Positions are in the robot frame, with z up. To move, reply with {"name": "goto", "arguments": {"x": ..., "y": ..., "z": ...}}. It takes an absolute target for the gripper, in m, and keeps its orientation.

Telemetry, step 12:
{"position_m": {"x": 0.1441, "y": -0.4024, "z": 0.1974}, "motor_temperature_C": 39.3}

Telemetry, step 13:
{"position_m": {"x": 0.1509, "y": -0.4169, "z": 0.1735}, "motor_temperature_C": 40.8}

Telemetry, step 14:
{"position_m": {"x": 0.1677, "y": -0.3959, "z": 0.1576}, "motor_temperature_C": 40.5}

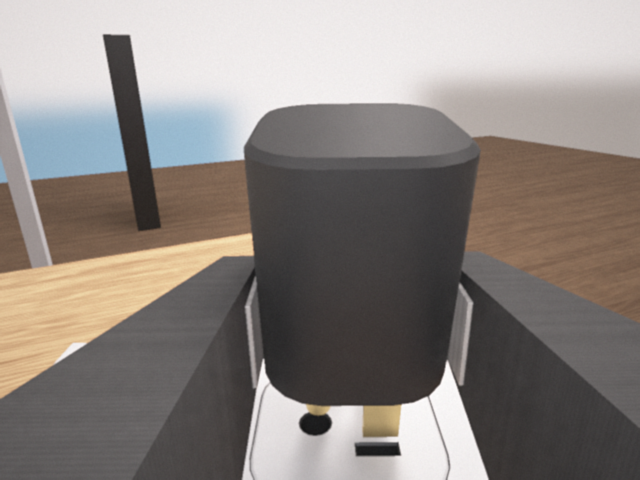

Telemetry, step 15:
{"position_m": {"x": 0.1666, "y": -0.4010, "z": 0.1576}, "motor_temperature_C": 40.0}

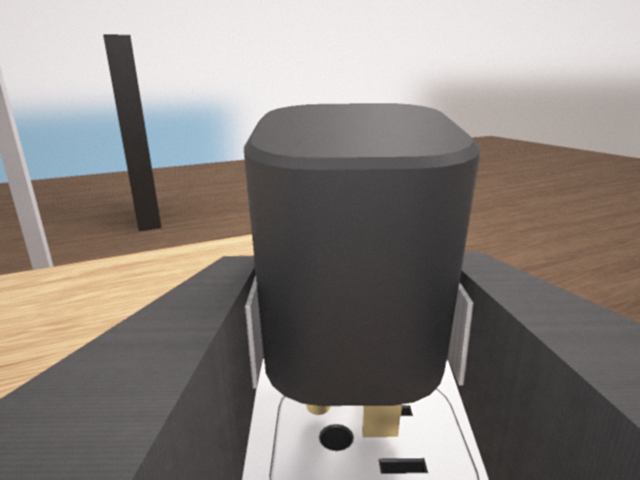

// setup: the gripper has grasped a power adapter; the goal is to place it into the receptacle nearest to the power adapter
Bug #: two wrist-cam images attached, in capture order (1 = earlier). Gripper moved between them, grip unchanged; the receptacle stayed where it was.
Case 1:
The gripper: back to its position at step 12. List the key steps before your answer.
Now at {"x": 0.1666, "y": -0.4010, "z": 0.1576}
Move by {"x": -0.0225, "y": -0.0014, "z": 0.0398}
x: 0.1666 - 0.0225 = 0.1441
y: -0.4010 - 0.0014 = -0.4024
z: 0.1576 + 0.0398 = 0.1974
So: {"name": "goto", "arguments": {"x": 0.1441, "y": -0.4024, "z": 0.1974}}
